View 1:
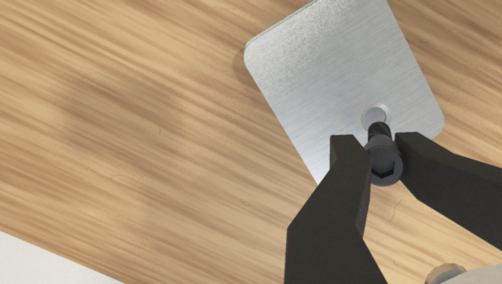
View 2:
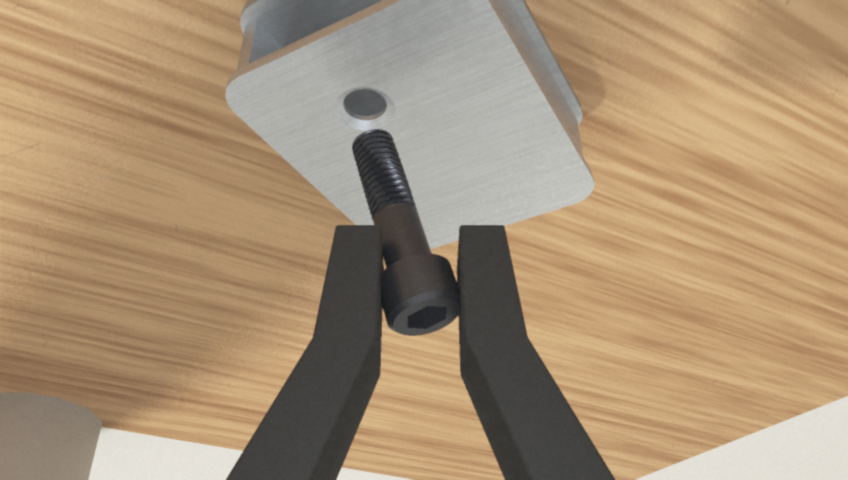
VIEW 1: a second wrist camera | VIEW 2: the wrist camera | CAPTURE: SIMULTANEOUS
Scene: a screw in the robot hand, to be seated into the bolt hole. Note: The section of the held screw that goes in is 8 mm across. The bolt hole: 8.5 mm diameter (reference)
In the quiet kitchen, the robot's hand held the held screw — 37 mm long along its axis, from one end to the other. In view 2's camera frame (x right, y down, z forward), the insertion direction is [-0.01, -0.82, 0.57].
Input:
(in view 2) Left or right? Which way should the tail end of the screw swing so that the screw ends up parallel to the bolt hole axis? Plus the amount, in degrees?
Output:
Left, 15°

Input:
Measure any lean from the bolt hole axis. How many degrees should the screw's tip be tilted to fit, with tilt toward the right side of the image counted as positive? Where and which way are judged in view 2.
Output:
15°

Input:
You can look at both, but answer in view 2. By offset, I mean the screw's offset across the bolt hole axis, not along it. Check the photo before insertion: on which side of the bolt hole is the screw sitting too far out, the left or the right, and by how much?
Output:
The right, 1.7 mm

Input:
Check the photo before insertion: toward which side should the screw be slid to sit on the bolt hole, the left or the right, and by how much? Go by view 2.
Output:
The left, 1.7 mm

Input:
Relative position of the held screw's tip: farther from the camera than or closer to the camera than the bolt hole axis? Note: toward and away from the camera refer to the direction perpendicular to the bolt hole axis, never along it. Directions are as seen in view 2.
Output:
Closer

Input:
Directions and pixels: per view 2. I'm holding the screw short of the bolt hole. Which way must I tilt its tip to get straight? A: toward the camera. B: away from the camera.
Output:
A

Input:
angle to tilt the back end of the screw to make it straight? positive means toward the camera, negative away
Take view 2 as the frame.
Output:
-2°
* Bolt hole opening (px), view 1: (376, 118)
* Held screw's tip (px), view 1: (379, 131)
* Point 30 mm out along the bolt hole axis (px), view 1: (403, 139)
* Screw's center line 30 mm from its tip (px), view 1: (381, 158)
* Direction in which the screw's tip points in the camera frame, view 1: [0.23, -0.28, 0.93]
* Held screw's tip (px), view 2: (372, 143)
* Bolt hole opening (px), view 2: (364, 109)
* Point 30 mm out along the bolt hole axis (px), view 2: (357, 237)
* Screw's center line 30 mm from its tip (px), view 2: (414, 278)
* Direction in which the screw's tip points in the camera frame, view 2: [-0.27, -0.79, 0.55]
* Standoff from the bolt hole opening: 10.7 mm
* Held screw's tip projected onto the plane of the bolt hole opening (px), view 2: (374, 101)
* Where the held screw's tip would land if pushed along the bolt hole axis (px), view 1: (370, 124)

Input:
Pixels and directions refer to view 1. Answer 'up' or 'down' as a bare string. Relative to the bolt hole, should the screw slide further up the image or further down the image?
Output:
up
